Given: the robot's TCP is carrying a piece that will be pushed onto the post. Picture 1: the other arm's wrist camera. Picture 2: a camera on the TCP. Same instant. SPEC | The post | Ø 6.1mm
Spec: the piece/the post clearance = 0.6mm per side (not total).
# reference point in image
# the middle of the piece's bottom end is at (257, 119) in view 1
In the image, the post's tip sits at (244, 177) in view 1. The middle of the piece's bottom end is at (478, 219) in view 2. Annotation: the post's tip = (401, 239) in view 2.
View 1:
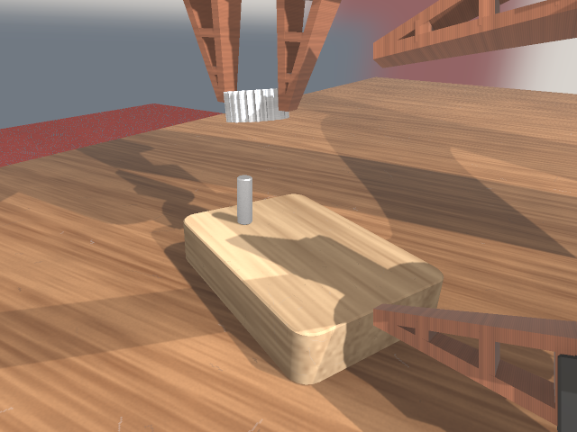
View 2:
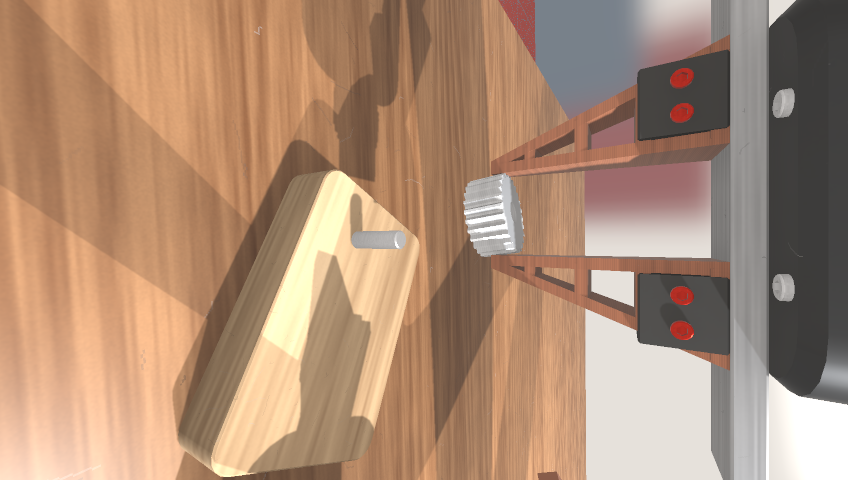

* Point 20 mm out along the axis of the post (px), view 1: (244, 126)
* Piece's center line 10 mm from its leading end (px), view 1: (255, 94)
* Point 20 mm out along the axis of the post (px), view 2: (457, 239)
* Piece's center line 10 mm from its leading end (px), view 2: (507, 213)
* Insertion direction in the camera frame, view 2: [-0.85, 0.00, 0.53]
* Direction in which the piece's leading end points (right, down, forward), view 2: [-0.86, 0.15, 0.48]
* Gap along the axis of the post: 18.7 mm
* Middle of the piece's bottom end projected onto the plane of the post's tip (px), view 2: (431, 220)
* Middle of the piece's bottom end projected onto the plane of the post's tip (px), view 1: (257, 162)

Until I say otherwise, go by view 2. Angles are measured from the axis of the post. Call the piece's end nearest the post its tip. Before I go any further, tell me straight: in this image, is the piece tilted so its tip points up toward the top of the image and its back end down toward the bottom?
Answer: No

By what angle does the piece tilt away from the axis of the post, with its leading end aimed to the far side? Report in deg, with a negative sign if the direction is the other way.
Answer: -3

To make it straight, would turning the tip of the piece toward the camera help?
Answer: No

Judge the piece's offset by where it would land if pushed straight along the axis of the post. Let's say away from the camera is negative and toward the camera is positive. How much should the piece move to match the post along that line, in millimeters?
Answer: +19.6 mm

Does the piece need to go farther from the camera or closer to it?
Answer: Closer to the camera, by 19.6 mm.

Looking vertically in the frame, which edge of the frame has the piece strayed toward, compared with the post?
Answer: The top edge

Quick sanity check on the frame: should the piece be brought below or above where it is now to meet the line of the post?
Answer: Below

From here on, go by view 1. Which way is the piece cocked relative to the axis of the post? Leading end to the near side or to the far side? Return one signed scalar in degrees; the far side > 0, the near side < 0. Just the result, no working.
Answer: -7

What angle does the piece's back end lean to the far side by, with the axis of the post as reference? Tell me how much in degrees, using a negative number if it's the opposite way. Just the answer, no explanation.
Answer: 7

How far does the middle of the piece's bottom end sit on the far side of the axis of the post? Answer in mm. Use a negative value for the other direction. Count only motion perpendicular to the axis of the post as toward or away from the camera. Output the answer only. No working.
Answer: 20.0

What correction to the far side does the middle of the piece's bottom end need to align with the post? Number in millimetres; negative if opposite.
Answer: -20.0
